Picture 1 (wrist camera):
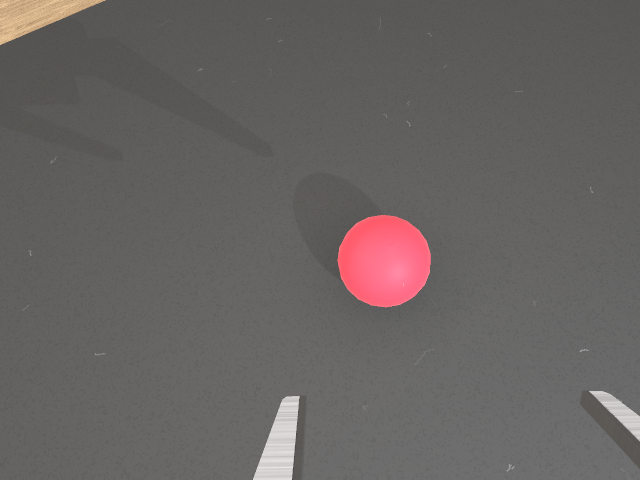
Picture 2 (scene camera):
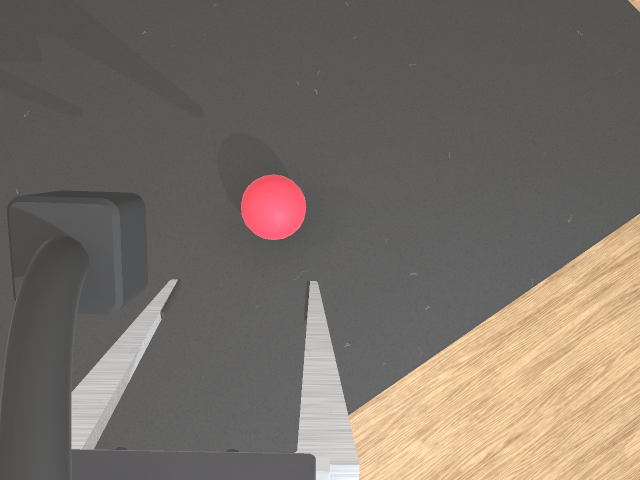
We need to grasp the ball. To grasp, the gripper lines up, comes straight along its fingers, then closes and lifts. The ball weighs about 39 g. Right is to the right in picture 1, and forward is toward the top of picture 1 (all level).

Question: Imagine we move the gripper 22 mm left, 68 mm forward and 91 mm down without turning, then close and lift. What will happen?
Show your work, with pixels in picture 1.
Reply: Open fingertips: (276, 269) and (404, 266)
Their height above the table: 30 mm
Way in: a finger hits the ball at (411, 275).
Answer: A finger hits the ball on the way in.

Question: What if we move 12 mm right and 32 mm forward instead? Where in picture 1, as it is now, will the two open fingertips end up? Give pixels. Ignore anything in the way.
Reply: (349, 279) and (591, 274)

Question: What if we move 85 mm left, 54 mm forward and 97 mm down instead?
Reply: (158, 298) and (285, 295)

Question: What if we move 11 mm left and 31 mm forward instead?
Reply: (267, 283) and (509, 278)

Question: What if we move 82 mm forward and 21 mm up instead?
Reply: (306, 92) and (545, 85)

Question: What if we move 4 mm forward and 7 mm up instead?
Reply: (305, 384) and (592, 379)

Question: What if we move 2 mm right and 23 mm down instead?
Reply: (315, 404) and (541, 400)
